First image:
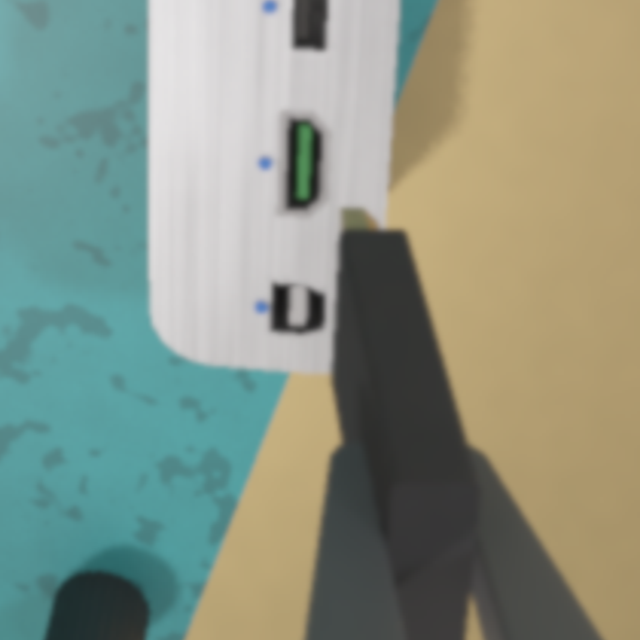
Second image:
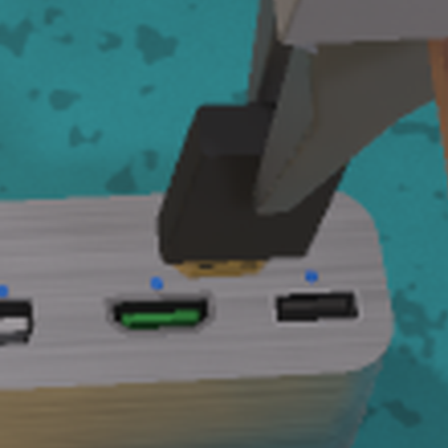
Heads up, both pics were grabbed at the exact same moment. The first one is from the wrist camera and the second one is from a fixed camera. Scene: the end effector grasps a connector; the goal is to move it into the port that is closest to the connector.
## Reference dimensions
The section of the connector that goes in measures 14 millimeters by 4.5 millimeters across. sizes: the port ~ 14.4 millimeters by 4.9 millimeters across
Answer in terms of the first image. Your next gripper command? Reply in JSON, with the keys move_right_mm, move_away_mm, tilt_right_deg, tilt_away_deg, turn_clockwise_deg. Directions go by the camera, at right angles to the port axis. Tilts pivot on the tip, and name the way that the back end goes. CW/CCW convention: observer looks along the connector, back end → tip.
{"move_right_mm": -6.9, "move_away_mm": 4.4, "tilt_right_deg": -7, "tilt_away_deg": 0, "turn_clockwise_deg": 0}
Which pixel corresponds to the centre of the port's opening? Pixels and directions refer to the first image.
(303, 165)
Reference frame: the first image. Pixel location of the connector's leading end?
(356, 257)
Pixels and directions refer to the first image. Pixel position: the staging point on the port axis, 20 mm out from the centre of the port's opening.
(298, 252)
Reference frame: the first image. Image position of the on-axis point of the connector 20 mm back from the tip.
(382, 373)
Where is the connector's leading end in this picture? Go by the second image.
(220, 263)
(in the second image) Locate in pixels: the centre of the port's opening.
(160, 314)
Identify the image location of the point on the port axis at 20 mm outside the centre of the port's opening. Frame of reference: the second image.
(177, 247)
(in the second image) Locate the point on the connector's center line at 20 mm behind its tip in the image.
(243, 206)
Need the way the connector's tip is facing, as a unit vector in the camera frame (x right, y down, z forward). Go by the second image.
[-0.01, 0.38, 0.92]
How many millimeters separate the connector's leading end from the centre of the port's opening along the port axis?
26.7 mm
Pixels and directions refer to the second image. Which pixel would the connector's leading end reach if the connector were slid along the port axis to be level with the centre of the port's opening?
(196, 352)
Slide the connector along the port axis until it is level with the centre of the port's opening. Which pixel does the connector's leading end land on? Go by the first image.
(356, 139)
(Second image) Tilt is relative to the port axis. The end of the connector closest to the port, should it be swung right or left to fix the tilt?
It should be swung right.
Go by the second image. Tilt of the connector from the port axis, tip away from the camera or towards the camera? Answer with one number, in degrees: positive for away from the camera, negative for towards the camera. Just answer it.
7
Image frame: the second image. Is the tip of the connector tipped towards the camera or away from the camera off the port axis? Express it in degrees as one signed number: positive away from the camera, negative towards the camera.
7
